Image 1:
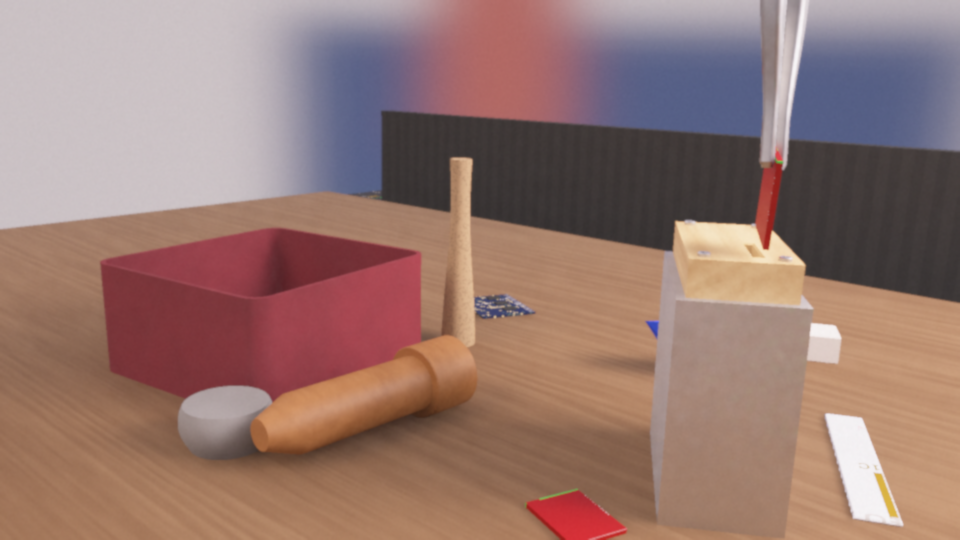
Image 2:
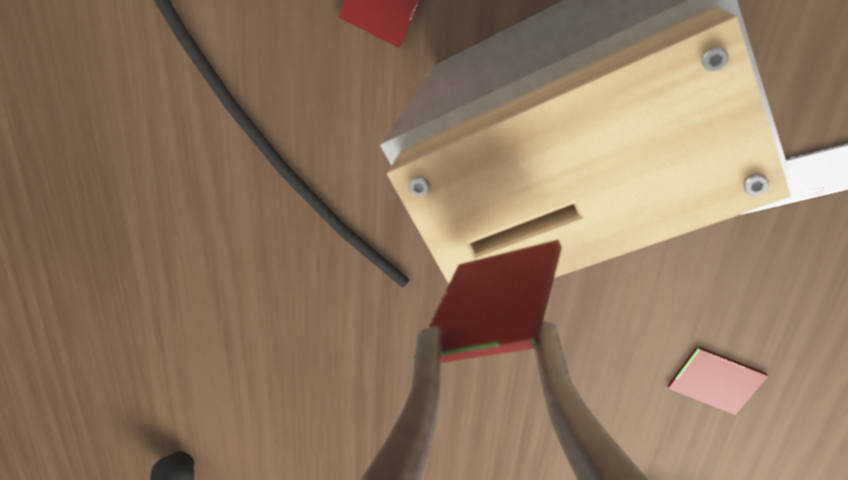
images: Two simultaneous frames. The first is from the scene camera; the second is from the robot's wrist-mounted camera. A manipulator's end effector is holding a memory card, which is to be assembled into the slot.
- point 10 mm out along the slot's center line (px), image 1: (756, 222)
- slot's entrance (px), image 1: (753, 249)
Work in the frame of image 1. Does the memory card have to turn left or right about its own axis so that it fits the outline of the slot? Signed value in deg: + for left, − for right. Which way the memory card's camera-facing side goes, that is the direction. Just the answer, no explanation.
-1
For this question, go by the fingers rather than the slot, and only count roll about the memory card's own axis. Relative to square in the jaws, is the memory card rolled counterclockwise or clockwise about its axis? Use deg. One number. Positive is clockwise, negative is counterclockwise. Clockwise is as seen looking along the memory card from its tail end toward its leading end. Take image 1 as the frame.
-21
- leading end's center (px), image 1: (761, 237)
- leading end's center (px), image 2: (508, 255)
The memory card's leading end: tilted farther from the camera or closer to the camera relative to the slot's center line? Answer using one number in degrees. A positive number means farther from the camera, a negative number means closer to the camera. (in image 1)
10
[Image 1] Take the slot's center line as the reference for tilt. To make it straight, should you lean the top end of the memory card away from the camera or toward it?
away
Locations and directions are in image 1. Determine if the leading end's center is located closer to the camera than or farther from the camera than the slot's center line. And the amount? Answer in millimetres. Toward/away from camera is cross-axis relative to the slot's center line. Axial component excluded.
3.7 mm closer
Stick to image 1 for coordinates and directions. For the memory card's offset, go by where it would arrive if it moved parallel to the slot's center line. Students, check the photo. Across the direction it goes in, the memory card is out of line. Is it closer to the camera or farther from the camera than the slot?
Closer
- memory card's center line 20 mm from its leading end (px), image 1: (770, 184)
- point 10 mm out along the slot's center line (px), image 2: (521, 252)
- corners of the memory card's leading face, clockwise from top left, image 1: (755, 226), (760, 226), (769, 250), (762, 250)
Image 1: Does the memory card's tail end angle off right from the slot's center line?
yes
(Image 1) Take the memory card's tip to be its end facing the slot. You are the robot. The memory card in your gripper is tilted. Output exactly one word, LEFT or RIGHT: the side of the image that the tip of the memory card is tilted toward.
LEFT
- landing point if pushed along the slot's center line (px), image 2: (509, 244)
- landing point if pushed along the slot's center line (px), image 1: (760, 252)
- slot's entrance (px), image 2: (522, 230)
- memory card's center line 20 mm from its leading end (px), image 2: (486, 312)
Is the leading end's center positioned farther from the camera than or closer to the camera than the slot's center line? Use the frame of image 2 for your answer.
farther
